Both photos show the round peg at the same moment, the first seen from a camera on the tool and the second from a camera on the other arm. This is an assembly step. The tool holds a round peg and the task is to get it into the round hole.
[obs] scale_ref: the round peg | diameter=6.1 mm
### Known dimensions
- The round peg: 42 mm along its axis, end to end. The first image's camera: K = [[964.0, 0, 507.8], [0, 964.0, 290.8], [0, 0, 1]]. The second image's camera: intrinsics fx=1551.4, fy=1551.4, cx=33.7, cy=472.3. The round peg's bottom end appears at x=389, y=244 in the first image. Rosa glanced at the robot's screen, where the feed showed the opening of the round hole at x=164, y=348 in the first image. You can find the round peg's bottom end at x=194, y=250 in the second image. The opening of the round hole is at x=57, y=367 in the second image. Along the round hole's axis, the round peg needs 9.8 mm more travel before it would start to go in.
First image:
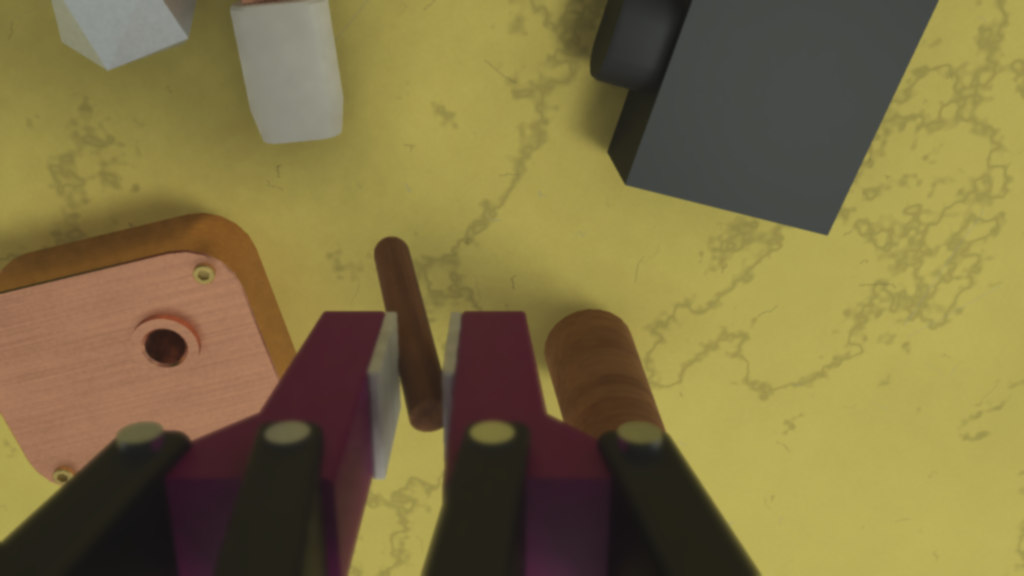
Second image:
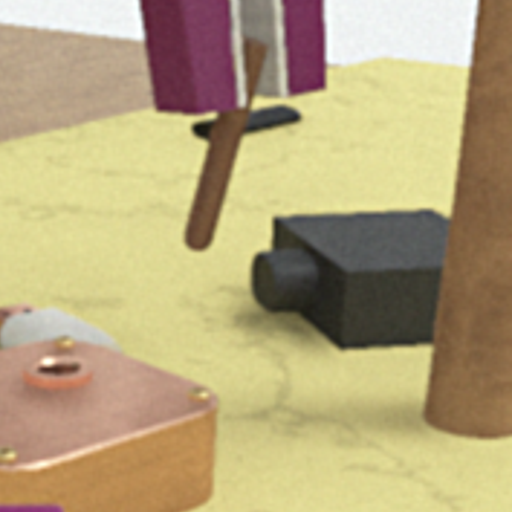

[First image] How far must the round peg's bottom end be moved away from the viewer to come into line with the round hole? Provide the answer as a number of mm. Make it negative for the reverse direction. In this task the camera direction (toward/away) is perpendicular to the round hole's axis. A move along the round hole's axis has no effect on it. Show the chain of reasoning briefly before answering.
The first image: leading end at x=389, y=244, round hole at x=164, y=348
The second image: leading end at x=194, y=250, round hole at x=57, y=367
Let g be the gap along the axis, d the offset away from the first image's camera, and s the offset to the right in the first image
s ≈ 32.9 mm
In the first image it looks -29.4 mm out along the axis: 0.55 g + 0.83 d - 0.13 s = -29.4
In the second image it looks 23.2 mm out along the axis: 0.94 g - 0.33 d + 0.05 s = 23.2
Solving: g = 10.0 mm, d = -36.9 mm
Answer: 36.9
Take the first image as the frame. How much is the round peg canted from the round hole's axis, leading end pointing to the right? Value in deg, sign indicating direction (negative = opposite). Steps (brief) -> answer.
Leading end at x=389, y=244
30 mm back along its center line: x=417, y=359
If it were straight, that would be at x=385, y=332
The difference has a component of 39.8 px to the right
At about 6.9 px/mm, that's 39.8 / 6.9 = 5.8 mm
Its rear end leans asin(5.8 / 30) = 11° that way, so its leading end points to the left
Answer: -11
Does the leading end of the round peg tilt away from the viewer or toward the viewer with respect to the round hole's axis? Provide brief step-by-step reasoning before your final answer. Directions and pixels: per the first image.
Leading end at x=389, y=244
30 mm back along its center line: x=417, y=359
If it were straight, that would be at x=385, y=332
The difference has a component of 21.3 px away from the viewer
At about 6.08 px/mm, that's 21.3 / 6.08 = 3.5 mm
Its rear end leans asin(3.5 / 30) = 7° that way, so its leading end points toward the viewer
Answer: toward
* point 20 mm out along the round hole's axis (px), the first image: x=137, y=408
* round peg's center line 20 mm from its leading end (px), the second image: x=221, y=154
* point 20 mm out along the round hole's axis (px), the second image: x=58, y=256
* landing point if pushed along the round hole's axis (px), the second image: x=192, y=298
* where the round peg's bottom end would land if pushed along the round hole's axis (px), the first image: x=390, y=221
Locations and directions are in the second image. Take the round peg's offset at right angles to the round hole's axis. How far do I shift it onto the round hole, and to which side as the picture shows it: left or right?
24.8 mm to the left
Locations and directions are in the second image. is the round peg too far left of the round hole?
no
